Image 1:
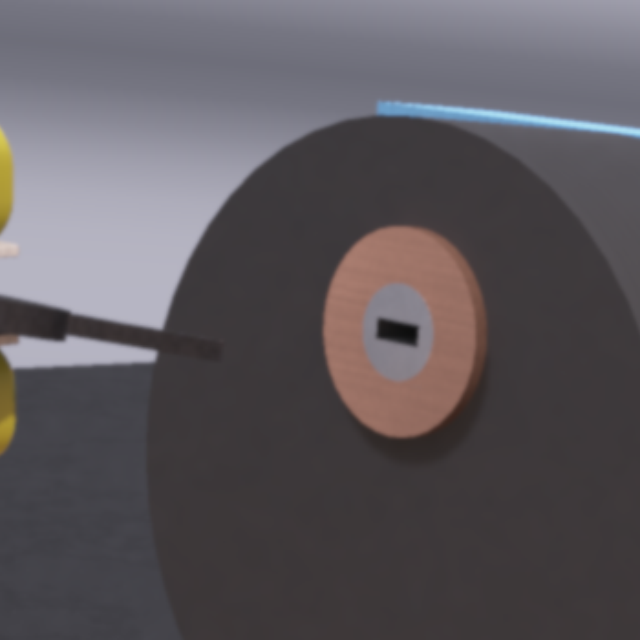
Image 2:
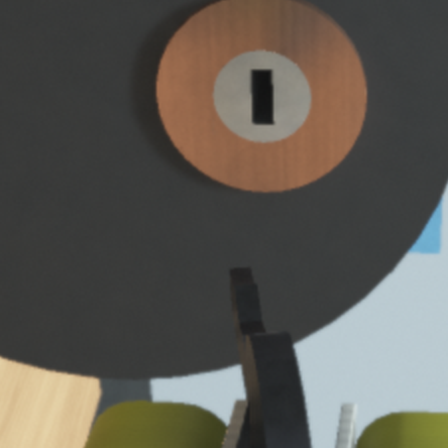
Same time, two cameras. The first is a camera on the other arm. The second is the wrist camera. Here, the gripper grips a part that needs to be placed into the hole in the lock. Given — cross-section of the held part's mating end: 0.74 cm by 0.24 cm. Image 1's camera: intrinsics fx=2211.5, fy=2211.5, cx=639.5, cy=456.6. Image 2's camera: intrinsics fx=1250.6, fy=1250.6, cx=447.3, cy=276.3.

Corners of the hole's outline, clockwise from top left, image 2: (250, 69), (272, 69), (274, 124), (252, 124)
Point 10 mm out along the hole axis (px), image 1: (345, 333)
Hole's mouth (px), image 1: (397, 332)
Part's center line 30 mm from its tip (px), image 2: (267, 426)
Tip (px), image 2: (240, 276)
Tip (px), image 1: (216, 350)
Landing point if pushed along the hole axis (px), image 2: (261, 145)
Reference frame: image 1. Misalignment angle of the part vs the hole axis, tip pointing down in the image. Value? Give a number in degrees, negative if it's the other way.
+9.1
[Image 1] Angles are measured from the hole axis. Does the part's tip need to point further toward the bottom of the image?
No
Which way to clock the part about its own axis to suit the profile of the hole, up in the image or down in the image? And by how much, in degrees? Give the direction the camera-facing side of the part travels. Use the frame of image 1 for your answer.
Down, 0.2°
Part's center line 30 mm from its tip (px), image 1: (14, 314)
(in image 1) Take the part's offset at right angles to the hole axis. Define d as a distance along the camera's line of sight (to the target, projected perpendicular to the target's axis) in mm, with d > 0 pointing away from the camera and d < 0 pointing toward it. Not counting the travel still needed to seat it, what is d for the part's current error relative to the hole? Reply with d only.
-7
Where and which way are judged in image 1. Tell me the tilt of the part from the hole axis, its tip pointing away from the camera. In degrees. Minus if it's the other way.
+1.4
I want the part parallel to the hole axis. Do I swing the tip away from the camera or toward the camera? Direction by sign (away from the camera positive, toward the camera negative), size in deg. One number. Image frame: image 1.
-1.4
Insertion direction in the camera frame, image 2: [-0.07, -0.48, 0.88]
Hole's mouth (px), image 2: (262, 97)
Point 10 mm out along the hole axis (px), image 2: (257, 124)
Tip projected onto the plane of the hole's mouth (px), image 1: (435, 342)
